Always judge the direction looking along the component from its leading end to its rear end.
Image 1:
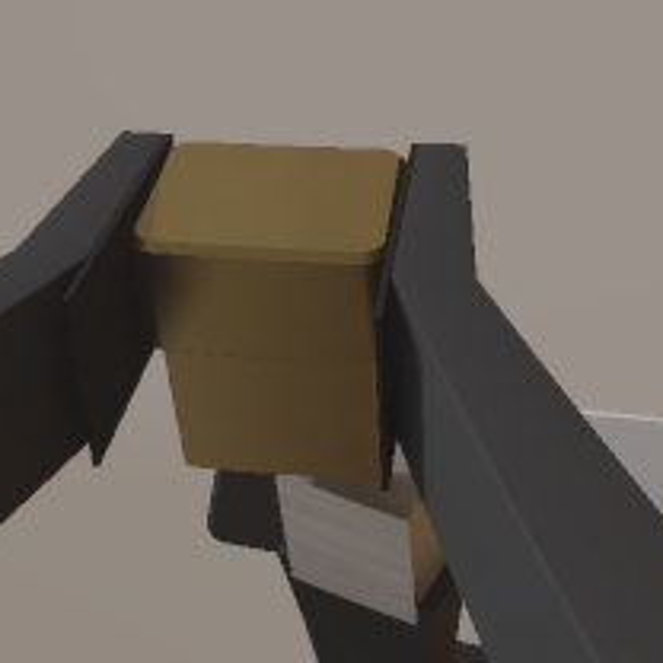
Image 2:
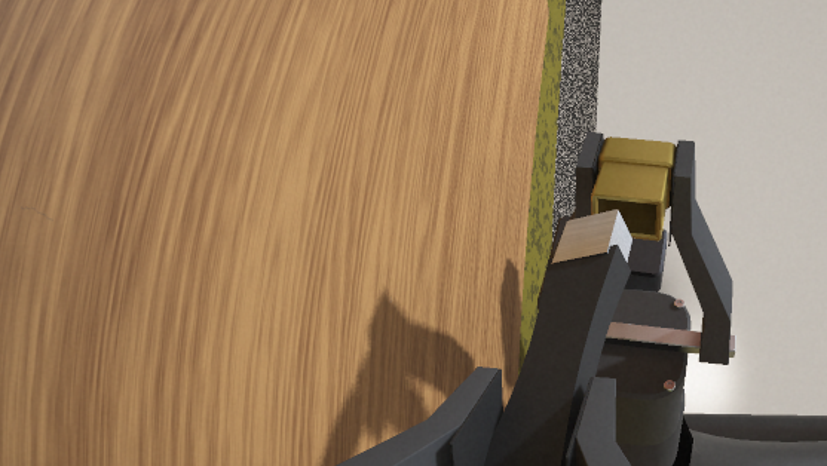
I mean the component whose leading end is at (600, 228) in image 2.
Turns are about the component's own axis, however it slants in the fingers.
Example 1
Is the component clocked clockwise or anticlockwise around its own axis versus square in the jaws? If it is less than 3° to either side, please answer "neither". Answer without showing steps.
clockwise
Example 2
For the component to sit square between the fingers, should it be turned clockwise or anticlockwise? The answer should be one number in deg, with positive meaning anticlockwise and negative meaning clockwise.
+22
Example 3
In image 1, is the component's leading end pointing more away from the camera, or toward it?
toward
